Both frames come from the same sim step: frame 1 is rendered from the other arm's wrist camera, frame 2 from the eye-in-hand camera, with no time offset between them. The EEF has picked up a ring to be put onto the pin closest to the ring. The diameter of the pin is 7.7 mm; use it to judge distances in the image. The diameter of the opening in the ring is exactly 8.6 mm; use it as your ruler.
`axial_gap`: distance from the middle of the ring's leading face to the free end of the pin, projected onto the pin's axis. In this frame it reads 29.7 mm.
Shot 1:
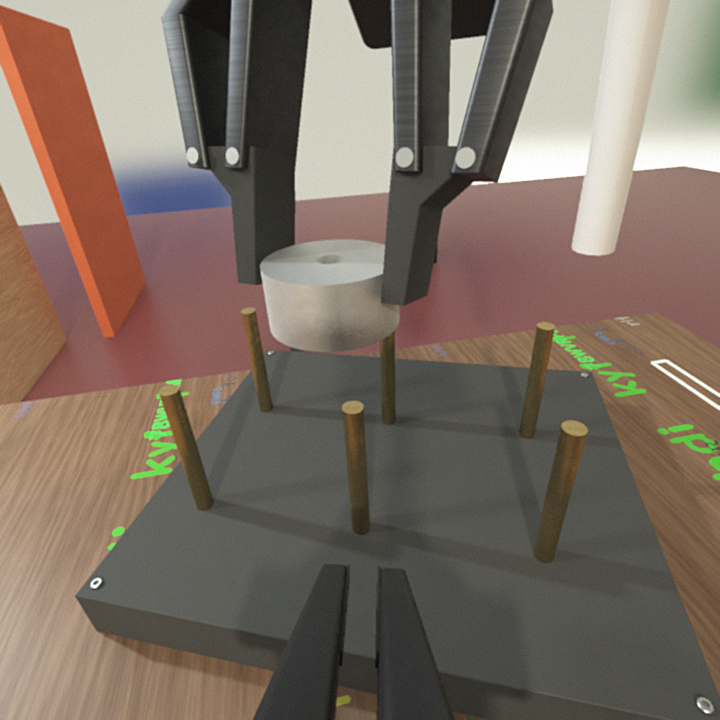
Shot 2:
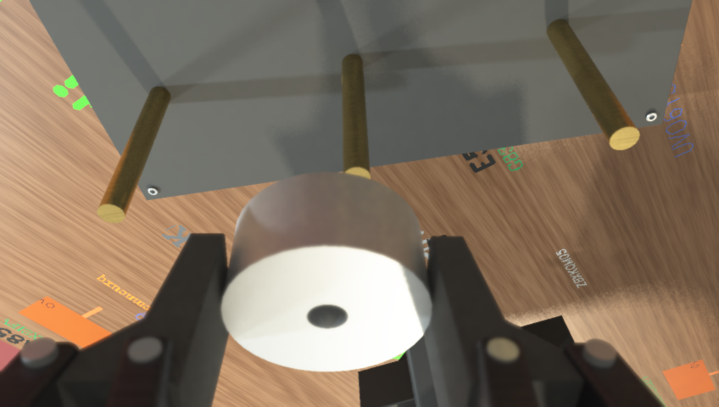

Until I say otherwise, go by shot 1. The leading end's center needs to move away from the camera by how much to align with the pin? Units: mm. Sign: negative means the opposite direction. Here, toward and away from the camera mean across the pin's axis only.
-9
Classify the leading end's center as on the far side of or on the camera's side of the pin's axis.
Far side
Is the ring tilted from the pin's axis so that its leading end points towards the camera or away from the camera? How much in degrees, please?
0.0°
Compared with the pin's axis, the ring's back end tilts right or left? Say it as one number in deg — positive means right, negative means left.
0.0
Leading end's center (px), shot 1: [335, 320]
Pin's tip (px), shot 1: [352, 407]
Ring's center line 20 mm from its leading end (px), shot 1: [330, 262]
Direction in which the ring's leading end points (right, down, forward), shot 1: [0.05, 0.86, 0.51]
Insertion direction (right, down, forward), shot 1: [0.05, 0.86, 0.51]
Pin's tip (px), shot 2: [356, 177]
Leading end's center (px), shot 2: [328, 241]
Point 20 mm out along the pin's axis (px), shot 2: [358, 229]
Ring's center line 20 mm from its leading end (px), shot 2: [327, 312]
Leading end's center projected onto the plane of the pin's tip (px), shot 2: [329, 160]
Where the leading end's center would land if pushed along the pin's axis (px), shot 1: [341, 393]
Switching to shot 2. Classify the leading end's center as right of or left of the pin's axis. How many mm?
Left, 7 mm
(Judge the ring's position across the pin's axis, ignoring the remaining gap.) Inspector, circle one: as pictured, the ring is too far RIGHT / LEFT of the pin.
Left
